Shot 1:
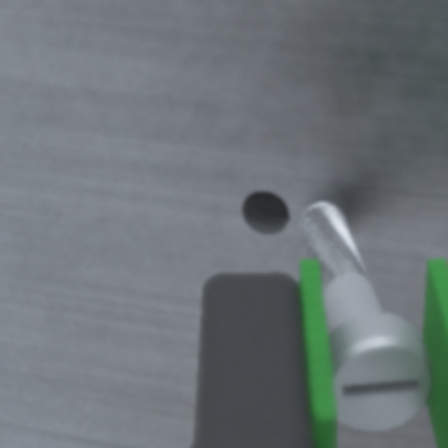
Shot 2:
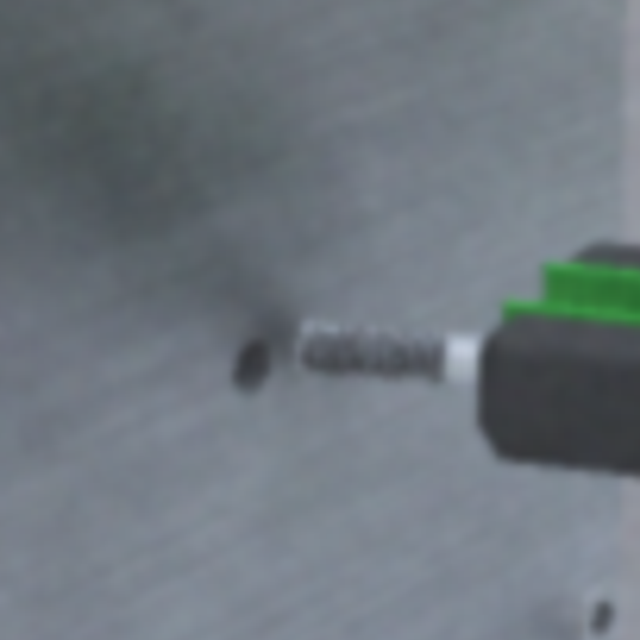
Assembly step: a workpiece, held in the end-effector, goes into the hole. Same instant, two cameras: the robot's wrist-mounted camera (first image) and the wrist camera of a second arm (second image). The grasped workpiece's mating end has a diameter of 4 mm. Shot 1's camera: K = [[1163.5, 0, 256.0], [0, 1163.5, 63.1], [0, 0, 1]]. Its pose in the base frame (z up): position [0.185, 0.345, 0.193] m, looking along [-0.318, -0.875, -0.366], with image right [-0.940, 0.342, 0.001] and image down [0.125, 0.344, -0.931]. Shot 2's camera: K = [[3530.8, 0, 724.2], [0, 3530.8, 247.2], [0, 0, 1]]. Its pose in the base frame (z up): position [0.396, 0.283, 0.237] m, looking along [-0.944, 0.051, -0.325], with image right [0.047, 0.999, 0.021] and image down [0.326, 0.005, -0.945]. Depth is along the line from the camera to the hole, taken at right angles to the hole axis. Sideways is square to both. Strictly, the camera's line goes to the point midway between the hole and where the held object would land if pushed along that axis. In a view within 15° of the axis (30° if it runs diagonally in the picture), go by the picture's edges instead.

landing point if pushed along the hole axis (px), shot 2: [296, 345]
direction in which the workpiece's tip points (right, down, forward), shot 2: [-0.98, -0.08, 0.16]
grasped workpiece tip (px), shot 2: [305, 347]

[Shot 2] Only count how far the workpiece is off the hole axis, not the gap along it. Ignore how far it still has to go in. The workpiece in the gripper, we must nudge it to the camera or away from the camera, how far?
To the camera, 4 mm.

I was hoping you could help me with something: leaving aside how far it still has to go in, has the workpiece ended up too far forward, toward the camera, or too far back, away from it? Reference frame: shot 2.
back
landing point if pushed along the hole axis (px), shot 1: [323, 218]

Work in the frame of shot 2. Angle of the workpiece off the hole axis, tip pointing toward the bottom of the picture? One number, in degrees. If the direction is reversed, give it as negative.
9.4

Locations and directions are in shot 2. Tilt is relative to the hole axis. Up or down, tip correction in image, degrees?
Up 9.4°
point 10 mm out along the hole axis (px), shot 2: [360, 397]
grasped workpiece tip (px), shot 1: [321, 222]
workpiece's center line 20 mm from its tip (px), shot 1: [373, 367]
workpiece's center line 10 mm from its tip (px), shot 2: [436, 359]
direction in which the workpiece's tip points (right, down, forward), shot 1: [-0.13, -0.37, 0.92]
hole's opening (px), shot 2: [252, 368]

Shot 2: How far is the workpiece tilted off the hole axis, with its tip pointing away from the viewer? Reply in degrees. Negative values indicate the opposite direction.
-20.6

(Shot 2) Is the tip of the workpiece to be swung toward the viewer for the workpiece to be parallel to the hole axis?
no
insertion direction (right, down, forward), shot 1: [0.27, -0.35, 0.90]

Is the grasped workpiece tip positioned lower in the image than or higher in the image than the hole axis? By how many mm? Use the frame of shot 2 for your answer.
higher, 2 mm
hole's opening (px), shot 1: [265, 212]

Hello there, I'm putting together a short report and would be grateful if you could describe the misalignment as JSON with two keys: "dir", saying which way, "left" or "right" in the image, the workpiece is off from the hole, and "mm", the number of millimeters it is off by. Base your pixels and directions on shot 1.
{"dir": "right", "mm": 5}

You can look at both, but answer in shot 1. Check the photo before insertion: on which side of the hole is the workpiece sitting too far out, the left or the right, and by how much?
The right, 5 mm
